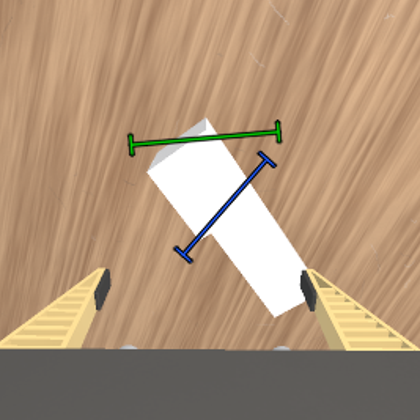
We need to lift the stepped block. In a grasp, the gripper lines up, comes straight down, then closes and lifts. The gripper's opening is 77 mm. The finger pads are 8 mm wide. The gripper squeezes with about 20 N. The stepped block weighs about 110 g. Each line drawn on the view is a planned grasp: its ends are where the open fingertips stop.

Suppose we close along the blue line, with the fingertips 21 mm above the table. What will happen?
It slips out as the fingers close.
